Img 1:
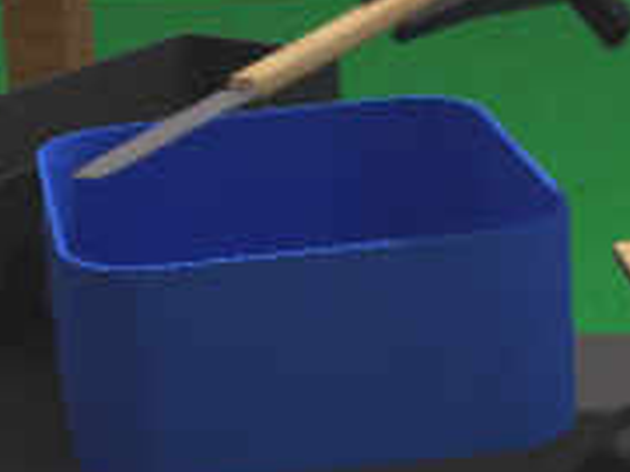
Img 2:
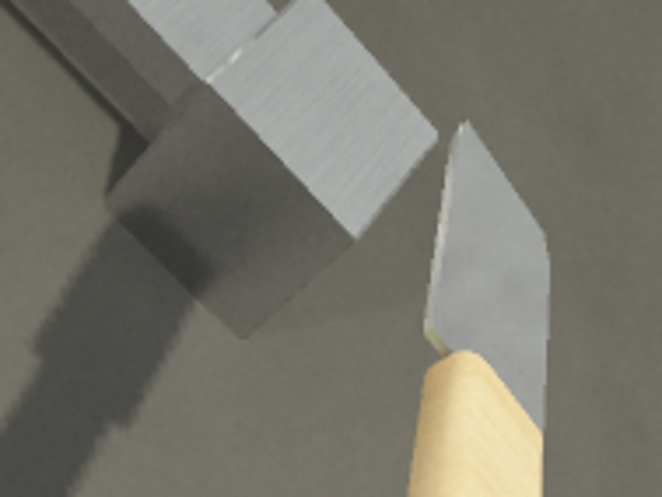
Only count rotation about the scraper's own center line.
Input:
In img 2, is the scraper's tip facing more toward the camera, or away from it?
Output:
Away

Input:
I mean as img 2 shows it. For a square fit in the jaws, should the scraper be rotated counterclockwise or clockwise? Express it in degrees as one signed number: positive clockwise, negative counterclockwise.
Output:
31
